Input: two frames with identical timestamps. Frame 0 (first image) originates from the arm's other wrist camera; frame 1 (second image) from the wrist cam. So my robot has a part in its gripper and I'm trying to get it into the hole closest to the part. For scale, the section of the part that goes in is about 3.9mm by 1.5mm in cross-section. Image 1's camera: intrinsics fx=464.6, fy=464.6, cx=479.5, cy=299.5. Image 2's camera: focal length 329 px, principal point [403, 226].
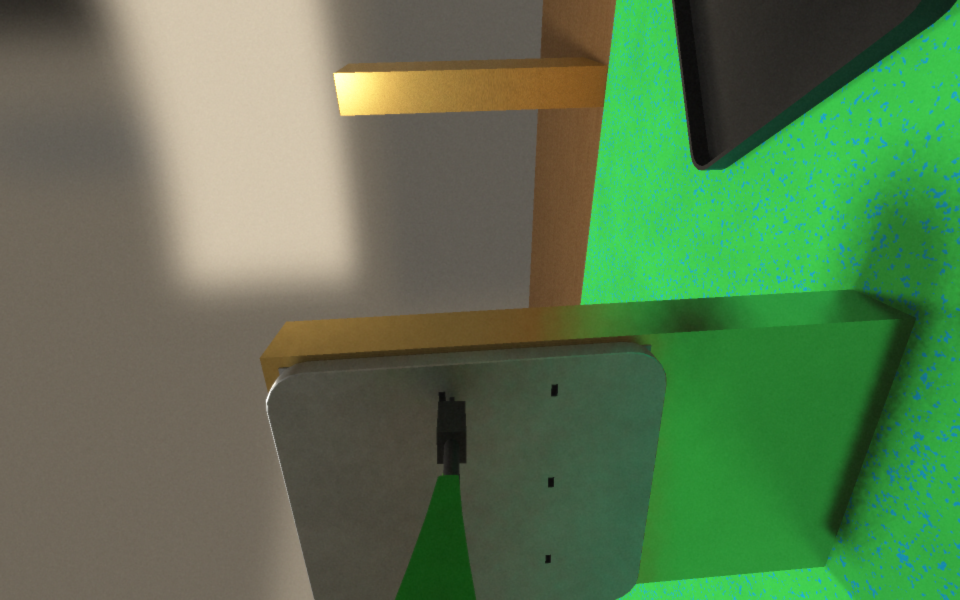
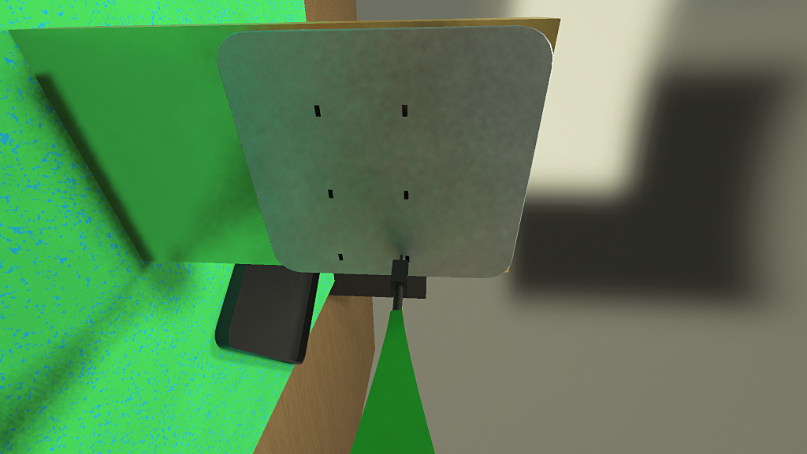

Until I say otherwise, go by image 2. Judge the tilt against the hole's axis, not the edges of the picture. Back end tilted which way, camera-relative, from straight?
Away from the camera.
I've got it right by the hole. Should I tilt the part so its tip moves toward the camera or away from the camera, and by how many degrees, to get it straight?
Tip away from the camera, 2°
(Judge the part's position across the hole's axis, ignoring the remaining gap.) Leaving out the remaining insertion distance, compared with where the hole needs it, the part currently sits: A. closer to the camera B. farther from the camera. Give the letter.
A
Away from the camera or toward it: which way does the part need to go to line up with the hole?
away
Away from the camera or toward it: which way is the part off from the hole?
toward
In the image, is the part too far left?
Yes
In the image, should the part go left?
No
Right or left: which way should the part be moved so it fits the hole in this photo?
right
